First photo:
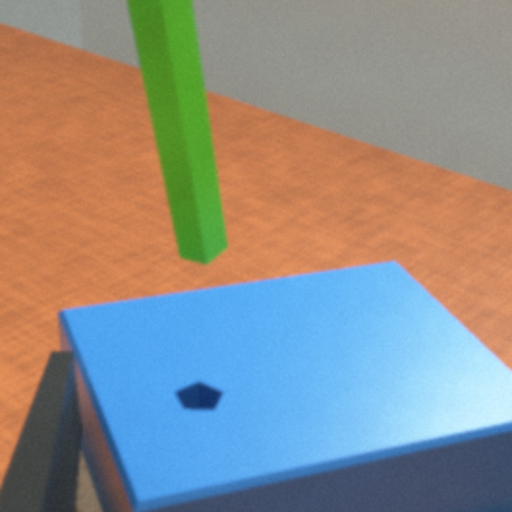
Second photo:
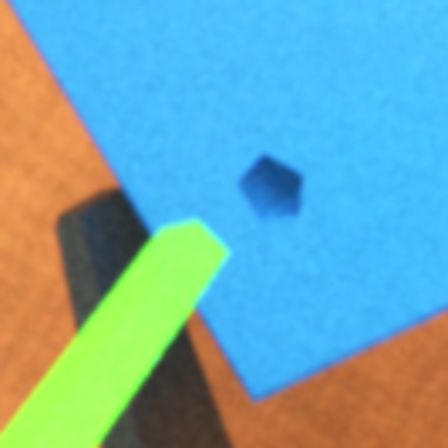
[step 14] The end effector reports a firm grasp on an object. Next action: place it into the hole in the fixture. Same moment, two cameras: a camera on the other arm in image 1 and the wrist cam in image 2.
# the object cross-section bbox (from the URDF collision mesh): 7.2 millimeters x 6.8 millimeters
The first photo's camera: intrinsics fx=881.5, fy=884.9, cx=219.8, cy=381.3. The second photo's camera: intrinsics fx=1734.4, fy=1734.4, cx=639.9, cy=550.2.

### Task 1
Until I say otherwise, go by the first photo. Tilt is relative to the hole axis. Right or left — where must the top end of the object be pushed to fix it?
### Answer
It must be pushed to the right.
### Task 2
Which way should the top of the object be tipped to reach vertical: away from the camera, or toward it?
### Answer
away
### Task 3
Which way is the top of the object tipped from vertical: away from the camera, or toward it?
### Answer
toward
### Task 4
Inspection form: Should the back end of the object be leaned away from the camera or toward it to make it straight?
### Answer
The back end should be leaned 16.2° away from the camera.
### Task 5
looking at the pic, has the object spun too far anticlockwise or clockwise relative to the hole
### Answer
clockwise
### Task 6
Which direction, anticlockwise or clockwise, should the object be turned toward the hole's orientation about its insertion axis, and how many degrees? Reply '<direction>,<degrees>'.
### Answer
anticlockwise,27.5
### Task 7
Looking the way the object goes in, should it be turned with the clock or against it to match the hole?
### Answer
Against it
